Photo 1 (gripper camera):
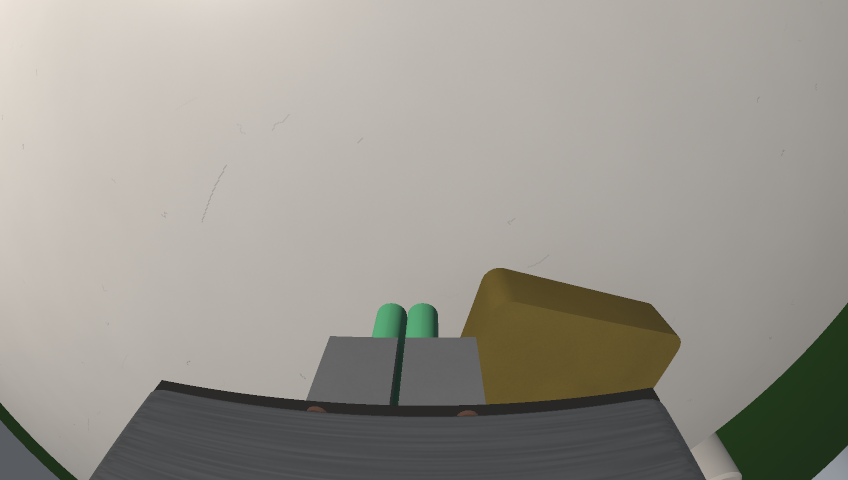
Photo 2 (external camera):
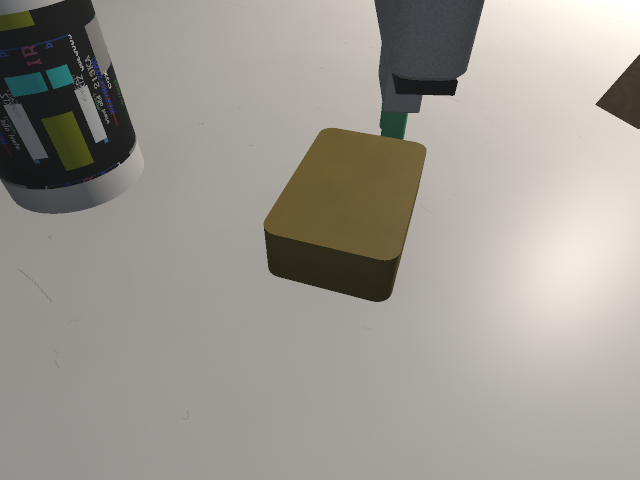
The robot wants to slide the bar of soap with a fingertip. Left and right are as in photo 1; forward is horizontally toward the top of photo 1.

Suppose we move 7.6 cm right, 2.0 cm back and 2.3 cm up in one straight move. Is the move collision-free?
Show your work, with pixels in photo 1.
Path of the gripper's tip: (407, 317) to (613, 391)
Height above the table: 1.4 cm to 3.6 cm
After 1.0 cm, a finger hits the bar of soap at (475, 351).
Answer: No

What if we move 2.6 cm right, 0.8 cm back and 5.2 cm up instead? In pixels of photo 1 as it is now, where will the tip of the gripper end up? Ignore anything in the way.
(494, 444)
